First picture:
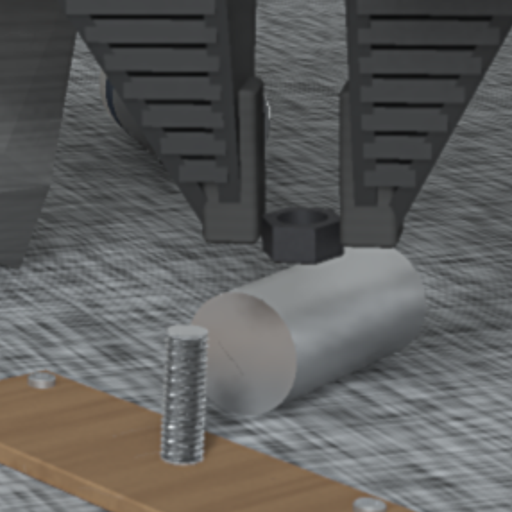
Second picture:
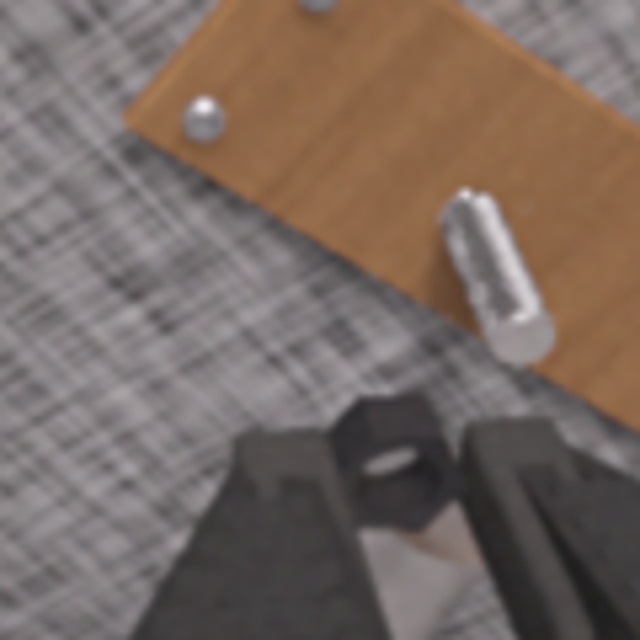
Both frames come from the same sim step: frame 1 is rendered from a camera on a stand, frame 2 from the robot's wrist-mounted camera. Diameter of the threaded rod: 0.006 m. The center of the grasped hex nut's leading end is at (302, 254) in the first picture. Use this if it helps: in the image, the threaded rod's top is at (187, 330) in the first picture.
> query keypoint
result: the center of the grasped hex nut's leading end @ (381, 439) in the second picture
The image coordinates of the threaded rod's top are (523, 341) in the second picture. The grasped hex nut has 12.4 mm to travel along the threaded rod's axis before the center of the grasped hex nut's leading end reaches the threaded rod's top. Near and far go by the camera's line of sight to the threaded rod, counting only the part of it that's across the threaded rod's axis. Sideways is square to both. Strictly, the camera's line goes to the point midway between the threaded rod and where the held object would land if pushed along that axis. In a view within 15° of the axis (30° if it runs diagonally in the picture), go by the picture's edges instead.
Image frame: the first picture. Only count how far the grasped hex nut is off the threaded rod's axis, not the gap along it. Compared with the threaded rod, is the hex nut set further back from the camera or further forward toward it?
Further forward
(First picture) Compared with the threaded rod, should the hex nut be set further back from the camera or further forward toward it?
Further back
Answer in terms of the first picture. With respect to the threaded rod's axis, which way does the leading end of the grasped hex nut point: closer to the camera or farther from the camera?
Farther
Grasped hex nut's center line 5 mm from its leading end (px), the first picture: (302, 218)
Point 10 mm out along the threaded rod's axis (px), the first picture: (190, 259)
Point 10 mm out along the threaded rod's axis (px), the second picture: (559, 424)
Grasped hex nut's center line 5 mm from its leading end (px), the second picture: (398, 484)
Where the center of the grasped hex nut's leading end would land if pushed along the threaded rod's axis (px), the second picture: (353, 334)
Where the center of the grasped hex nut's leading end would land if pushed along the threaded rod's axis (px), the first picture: (297, 343)
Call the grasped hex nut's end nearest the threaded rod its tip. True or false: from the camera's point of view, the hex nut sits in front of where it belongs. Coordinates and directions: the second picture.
True
